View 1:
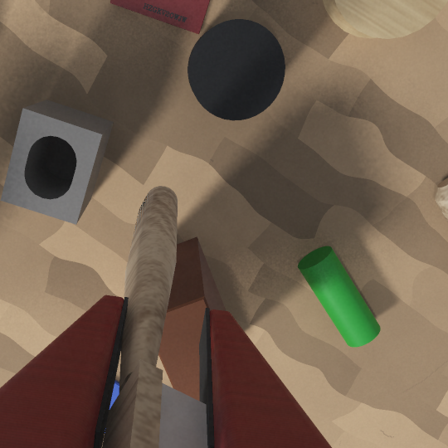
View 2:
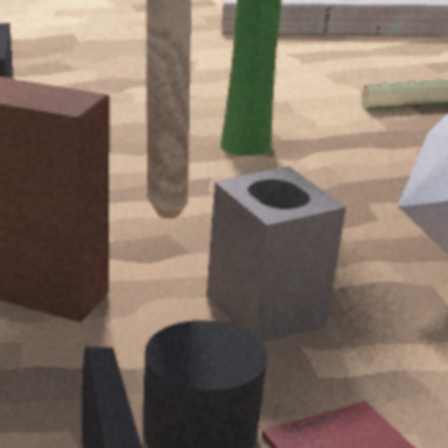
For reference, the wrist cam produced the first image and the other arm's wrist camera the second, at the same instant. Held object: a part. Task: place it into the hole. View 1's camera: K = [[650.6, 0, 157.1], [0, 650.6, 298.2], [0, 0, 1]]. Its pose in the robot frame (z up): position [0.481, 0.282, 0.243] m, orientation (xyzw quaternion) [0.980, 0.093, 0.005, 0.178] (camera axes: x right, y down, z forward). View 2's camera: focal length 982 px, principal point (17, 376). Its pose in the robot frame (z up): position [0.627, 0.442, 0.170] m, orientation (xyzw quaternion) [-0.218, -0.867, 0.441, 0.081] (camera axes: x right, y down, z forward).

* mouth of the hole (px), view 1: (50, 168)
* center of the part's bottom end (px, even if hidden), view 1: (158, 204)
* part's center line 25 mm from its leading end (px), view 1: (155, 229)
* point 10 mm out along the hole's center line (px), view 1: (44, 173)
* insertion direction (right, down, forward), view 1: [0.02, -0.35, 0.94]
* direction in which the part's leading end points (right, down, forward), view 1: [0.03, -0.40, 0.91]
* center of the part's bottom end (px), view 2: (167, 212)
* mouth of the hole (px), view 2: (278, 193)
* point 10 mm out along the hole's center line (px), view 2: (282, 161)
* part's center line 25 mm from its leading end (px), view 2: (167, 125)
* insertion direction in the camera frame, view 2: [0.05, 0.80, 0.60]
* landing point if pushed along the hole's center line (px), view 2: (167, 218)
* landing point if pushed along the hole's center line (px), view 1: (158, 203)
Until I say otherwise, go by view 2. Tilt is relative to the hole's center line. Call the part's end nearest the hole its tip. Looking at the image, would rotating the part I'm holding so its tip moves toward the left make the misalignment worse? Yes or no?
No
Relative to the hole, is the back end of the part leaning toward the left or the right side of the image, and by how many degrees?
Toward the left side, 2.1 degrees
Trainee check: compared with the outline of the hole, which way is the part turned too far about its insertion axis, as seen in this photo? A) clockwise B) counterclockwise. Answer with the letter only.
A
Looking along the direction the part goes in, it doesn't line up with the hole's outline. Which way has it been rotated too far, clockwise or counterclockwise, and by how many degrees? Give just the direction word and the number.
clockwise 10.7
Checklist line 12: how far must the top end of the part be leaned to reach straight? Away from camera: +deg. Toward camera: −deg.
-2.7°
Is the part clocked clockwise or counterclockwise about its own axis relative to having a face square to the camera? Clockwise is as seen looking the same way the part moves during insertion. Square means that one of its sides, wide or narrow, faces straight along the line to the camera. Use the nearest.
counterclockwise
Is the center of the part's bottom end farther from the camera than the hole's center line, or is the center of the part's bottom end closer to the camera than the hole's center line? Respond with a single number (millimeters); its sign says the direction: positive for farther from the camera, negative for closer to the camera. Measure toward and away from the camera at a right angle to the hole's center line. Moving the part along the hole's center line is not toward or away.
-18.2
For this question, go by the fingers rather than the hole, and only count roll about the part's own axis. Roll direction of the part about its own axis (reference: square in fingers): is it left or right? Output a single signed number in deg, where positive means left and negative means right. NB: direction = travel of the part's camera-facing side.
+21.4
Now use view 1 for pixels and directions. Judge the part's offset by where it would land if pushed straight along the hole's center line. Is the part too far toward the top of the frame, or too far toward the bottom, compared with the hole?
Too far toward the bottom
